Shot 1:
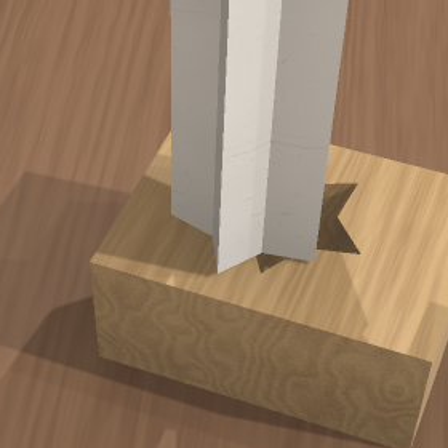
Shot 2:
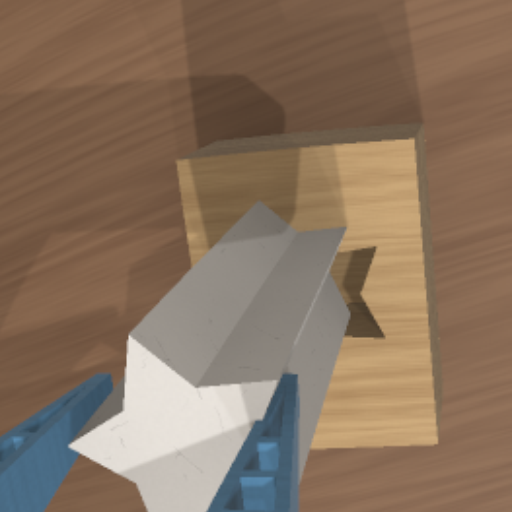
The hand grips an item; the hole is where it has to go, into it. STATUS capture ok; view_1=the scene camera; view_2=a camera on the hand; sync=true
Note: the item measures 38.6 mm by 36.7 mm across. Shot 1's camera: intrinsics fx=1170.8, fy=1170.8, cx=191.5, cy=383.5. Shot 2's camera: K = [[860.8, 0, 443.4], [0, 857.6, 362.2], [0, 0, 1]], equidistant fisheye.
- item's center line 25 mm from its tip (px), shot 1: (257, 141)
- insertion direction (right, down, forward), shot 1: [0.00, 0.61, 0.79]
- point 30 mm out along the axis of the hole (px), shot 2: (293, 336)
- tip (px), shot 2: (287, 271)
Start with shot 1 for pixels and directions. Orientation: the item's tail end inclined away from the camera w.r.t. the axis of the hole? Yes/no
yes
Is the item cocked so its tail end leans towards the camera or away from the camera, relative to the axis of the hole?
away
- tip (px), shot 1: (251, 222)
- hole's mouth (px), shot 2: (316, 296)
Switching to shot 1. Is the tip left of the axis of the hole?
yes
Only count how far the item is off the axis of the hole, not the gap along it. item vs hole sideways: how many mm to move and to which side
9.3 mm, right
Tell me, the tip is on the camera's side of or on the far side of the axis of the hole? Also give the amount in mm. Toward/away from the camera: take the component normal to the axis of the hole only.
4.3 mm to the camera's side
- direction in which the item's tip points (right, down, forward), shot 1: [-0.01, 0.64, 0.77]
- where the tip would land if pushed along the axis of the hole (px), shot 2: (287, 270)
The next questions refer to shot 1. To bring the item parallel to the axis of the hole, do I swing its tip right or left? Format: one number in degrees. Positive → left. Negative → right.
-1
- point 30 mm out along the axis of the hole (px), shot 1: (297, 120)
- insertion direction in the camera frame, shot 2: [0.04, -0.38, 0.92]
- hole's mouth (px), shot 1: (289, 214)
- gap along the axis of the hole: 0.8 mm
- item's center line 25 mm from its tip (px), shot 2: (269, 301)
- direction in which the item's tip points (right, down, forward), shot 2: [0.00, -0.38, 0.92]
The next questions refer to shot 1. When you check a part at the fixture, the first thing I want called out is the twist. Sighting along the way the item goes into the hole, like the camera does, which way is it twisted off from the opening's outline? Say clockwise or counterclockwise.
clockwise
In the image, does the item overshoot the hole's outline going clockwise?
Yes.
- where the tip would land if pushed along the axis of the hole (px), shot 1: (251, 224)
